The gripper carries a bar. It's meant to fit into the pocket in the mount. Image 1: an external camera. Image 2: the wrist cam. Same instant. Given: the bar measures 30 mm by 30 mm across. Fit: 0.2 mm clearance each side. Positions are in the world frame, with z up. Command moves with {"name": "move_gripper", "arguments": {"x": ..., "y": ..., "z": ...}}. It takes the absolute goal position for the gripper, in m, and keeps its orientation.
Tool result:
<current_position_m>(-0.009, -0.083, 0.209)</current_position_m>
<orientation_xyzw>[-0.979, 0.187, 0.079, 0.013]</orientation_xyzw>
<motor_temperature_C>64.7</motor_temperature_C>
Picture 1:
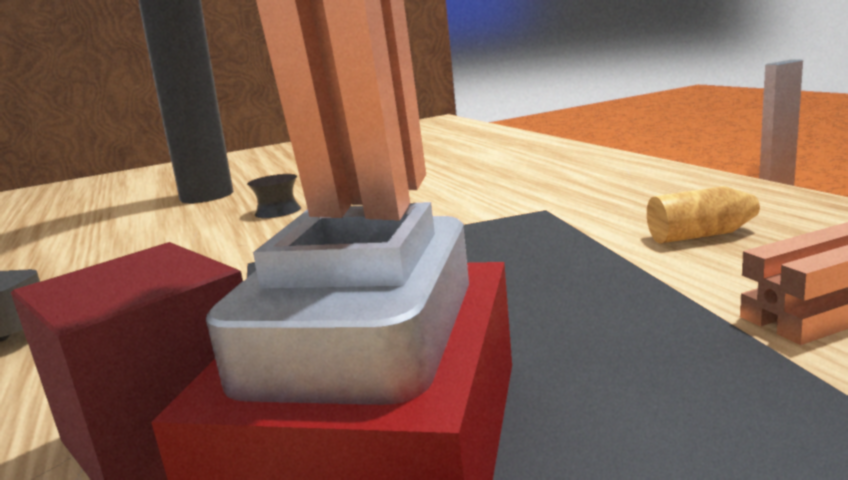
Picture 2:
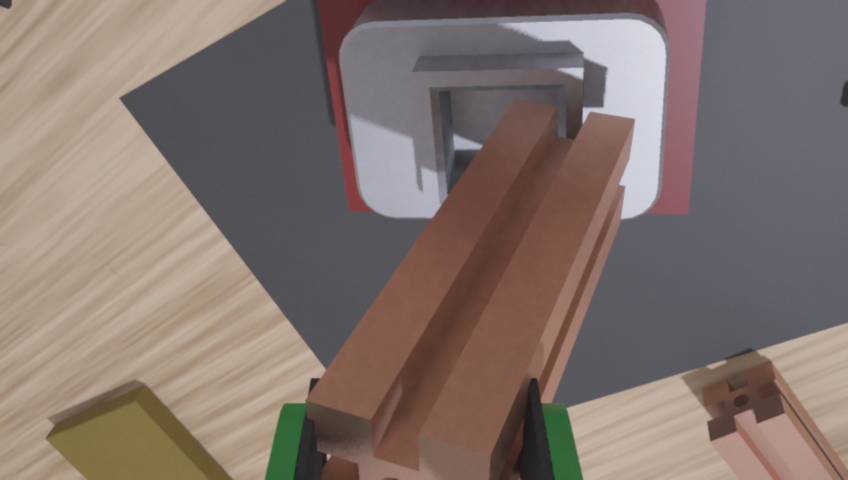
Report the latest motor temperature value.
64.7 C
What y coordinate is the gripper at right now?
-0.083 m
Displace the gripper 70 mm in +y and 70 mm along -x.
{"name": "move_gripper", "arguments": {"x": -0.079, "y": -0.013, "z": 0.209}}
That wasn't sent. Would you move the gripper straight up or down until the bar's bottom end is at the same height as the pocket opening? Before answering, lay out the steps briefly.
Now at (-0.009, -0.083, 0.209)
Move by (0.000, 0.000, -0.004)
x: -0.009 + 0.000 = -0.009
y: -0.083 + 0.000 = -0.083
z: 0.209 - 0.004 = 0.205
So: {"name": "move_gripper", "arguments": {"x": -0.009, "y": -0.083, "z": 0.205}}
